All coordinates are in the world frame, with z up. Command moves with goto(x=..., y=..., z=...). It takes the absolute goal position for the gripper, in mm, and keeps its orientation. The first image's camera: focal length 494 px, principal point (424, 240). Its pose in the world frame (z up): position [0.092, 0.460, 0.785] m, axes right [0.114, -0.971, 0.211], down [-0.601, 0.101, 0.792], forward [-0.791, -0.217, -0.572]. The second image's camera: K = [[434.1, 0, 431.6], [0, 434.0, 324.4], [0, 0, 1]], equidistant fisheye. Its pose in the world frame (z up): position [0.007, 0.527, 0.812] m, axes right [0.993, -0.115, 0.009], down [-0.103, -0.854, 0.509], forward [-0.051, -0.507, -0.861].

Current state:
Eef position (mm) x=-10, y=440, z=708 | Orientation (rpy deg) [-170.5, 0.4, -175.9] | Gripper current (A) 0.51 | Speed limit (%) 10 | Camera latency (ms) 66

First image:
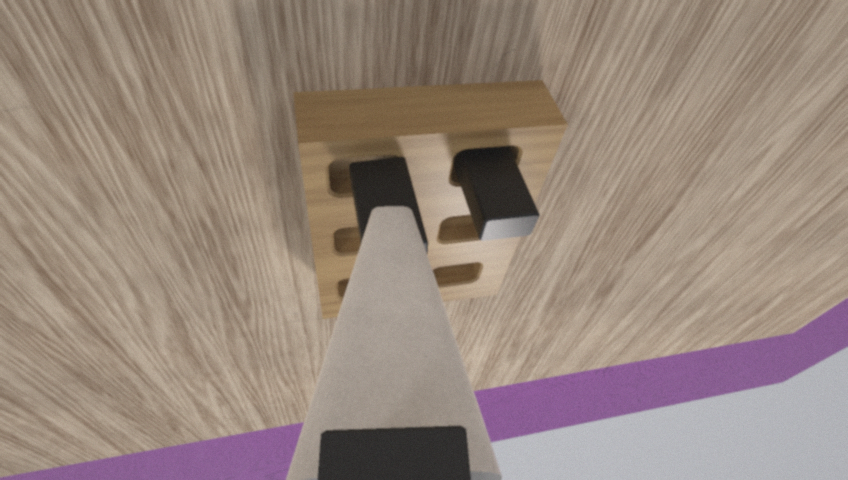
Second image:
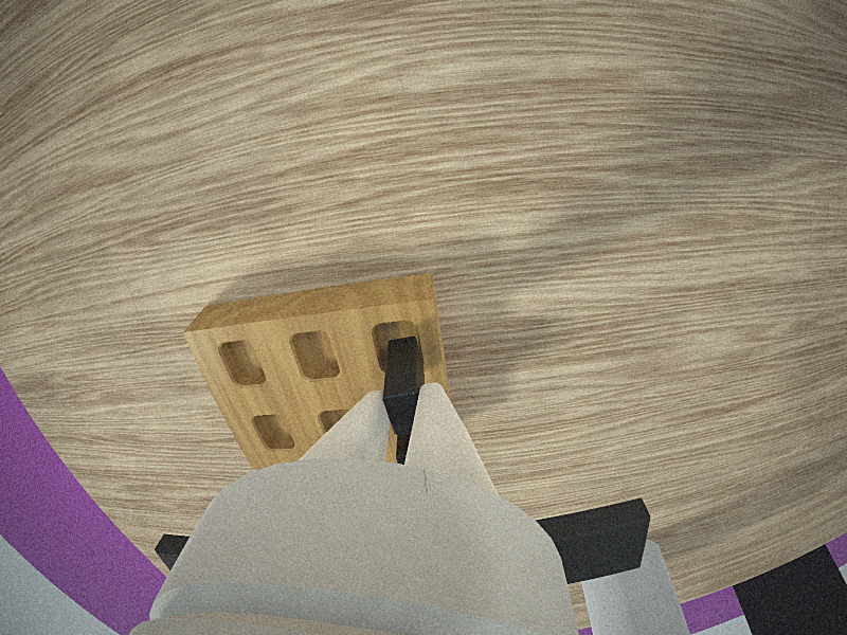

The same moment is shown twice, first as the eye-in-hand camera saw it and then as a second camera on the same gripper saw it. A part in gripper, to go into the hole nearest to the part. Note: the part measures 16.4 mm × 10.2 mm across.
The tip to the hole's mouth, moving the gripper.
goto(x=-12, y=444, z=708)
